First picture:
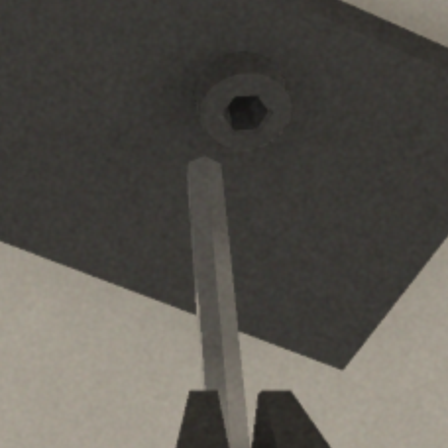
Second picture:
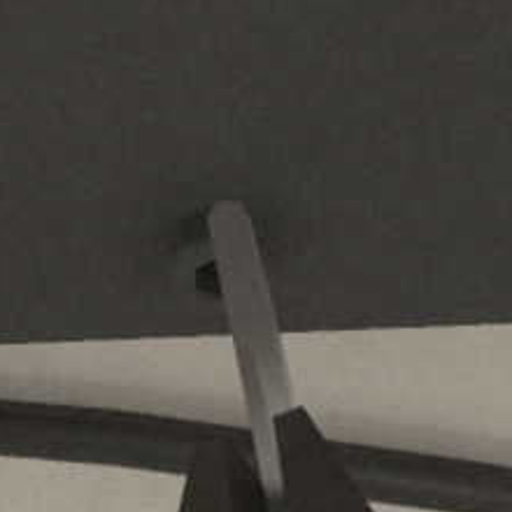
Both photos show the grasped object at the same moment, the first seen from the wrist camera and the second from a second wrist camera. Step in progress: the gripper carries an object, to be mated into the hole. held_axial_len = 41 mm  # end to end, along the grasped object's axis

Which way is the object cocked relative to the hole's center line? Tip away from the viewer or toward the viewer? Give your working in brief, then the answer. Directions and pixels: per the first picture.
Tip at (203, 168)
30 mm back along its center line: (225, 417)
If it were straight, that would be at (252, 391)
The difference has a component of 21.9 px away from the viewer
At about 9.5 px/mm, that's 21.9 / 9.5 = 2.3 mm
Its back end leans asin(2.3 / 30) = 4° that way, so its tip points toward the viewer
Answer: Toward

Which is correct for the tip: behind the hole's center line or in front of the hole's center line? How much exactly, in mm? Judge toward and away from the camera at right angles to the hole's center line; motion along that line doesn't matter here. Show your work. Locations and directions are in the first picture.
The first picture: tip at (203, 168), hole at (246, 114)
The second picture: tip at (227, 216), hole at (218, 280)
Let g be the gap along the axis, d the offset away from the first picture's camera, and s the offset to the right in the first picture
s ≈ -5.1 mm
In the first picture it looks 3.9 mm out along the axis: 0.56 g + 0.83 d + 0.03 s = 3.9
In the second picture it looks -5.0 mm out along the axis: 0.64 g - 0.64 d + 0.43 s = -5.0
Solving: g = 0.3 mm, d = 4.7 mm
Answer: Behind, 4.7 mm

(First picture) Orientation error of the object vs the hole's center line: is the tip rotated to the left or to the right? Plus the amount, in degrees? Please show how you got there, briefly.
Tip at (203, 168)
30 mm back along its center line: (225, 417)
If it were straight, that would be at (252, 391)
The difference has a component of 32.9 px to the left
At about 12.87 px/mm, that's 32.9 / 12.87 = 2.6 mm
Its back end leans asin(2.6 / 30) = 5° that way, so its tip points to the right
Answer: Right, 5 degrees

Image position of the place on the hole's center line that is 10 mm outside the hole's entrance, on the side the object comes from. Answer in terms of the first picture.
(263, 176)

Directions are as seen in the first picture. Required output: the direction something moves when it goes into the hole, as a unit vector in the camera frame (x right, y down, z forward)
[0.00, -0.49, 0.87]

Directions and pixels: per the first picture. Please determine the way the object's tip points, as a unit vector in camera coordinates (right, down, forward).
[0.06, -0.57, 0.82]

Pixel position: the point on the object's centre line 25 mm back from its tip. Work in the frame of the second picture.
(271, 400)

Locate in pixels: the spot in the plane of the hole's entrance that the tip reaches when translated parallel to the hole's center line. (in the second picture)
(227, 214)

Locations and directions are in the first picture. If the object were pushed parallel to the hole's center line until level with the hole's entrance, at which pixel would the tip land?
(203, 167)
